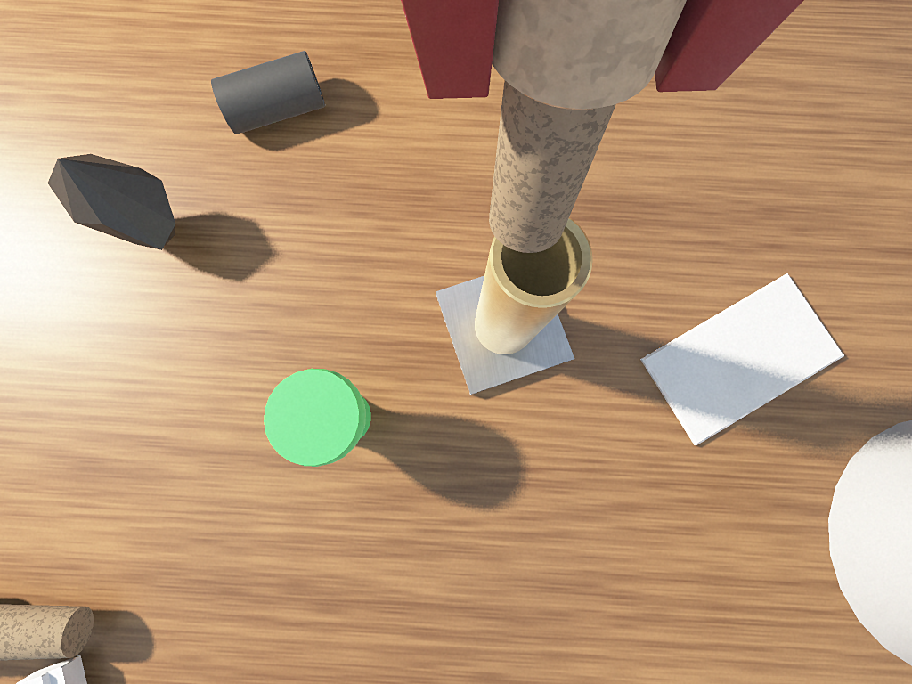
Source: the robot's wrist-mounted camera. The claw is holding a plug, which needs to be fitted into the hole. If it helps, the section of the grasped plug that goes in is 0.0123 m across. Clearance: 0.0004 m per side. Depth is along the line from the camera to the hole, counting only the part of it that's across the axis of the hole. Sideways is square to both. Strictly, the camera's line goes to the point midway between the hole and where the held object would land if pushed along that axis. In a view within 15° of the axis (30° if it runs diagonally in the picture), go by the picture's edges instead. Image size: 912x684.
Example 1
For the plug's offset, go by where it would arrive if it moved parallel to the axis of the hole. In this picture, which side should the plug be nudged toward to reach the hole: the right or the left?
It should be nudged toward the right.
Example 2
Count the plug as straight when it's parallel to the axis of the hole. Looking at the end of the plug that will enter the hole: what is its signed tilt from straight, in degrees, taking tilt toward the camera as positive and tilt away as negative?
15°
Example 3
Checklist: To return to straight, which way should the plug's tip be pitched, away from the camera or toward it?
The tip should be pitched 15° away from the camera.
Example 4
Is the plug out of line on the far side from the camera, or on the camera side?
On the far side from the camera, 1.7 mm.
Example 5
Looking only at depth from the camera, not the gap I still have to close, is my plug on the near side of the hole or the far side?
It's on the far side.
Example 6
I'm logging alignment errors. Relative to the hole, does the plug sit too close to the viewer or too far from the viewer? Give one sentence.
It sits too far from the viewer.
